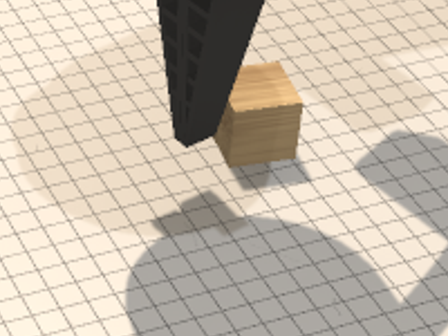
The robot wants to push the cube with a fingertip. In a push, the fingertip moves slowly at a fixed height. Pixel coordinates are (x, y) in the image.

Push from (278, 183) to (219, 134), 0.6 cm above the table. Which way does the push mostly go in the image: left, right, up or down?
left

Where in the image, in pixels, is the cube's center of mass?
(253, 114)

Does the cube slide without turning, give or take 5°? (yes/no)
no
